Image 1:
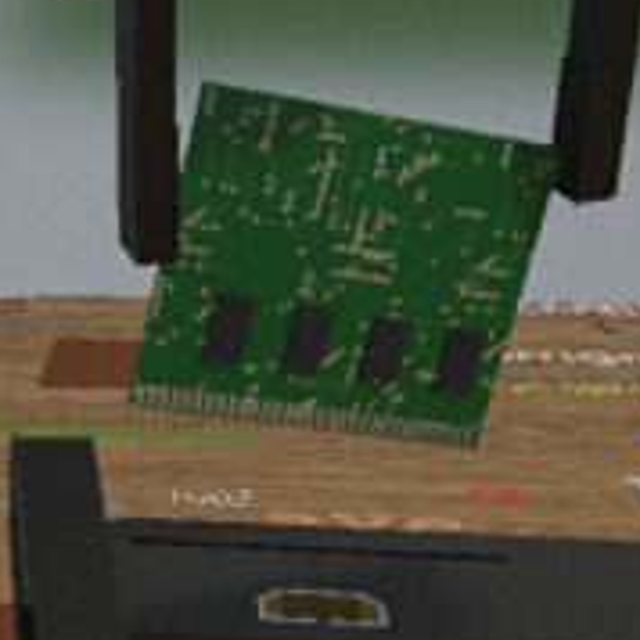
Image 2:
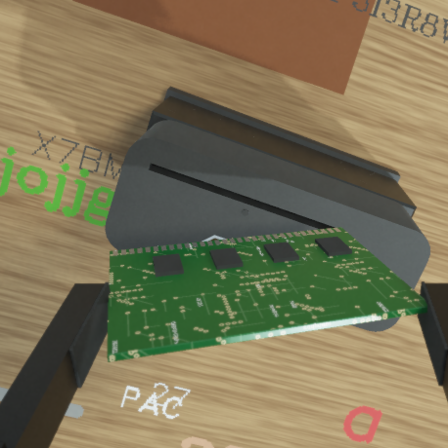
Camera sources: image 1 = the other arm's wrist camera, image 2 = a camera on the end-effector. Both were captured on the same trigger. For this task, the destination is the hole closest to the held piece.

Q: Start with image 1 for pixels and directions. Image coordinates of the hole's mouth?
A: (315, 549)
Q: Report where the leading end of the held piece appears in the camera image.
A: (305, 427)
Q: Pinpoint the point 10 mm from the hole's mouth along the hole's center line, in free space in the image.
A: (317, 497)
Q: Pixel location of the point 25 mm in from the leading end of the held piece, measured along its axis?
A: (344, 283)
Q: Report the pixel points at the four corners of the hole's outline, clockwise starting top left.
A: (133, 537), (503, 556), (506, 562), (132, 543)
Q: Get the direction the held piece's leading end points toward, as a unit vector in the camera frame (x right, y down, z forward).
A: [-0.20, 0.95, 0.24]
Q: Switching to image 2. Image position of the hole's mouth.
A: (249, 201)
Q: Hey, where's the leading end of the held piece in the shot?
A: (232, 240)
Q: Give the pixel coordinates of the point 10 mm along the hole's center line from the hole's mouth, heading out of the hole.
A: (248, 211)
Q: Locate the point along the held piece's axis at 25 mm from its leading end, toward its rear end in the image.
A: (251, 275)
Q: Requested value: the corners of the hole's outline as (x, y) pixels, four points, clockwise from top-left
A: (151, 163), (343, 230), (341, 236), (149, 170)
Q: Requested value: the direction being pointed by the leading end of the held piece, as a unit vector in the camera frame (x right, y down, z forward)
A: [-0.30, -0.30, 0.90]
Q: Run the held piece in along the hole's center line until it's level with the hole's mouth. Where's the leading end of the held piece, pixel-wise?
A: (236, 211)
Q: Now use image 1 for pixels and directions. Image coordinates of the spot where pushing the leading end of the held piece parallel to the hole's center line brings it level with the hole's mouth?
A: (300, 561)
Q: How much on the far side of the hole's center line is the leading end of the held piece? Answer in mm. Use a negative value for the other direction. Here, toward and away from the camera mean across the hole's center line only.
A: -4.8
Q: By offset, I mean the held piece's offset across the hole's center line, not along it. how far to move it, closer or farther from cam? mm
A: farther, 4.8 mm
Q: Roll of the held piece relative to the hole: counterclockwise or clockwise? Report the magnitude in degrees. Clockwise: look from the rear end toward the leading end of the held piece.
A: 21° counterclockwise
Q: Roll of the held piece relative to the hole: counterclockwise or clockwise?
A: Counterclockwise
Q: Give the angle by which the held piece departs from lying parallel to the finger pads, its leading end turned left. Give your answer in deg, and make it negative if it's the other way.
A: 17
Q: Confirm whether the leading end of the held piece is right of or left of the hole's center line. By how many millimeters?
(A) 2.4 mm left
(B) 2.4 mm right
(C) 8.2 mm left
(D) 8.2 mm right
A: A
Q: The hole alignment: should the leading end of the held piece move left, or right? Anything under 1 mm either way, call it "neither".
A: Right
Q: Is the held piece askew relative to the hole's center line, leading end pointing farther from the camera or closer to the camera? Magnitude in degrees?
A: 7° closer
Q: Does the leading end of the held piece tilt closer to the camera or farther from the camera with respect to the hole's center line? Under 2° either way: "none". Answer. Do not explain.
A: Closer
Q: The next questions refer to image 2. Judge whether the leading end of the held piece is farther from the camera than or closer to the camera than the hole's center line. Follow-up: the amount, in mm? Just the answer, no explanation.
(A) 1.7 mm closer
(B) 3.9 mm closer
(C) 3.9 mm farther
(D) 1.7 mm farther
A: C
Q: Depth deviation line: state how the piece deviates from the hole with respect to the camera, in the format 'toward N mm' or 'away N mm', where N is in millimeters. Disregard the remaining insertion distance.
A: away 3.9 mm
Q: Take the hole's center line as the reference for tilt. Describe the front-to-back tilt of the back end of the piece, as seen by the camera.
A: Leaning toward the camera
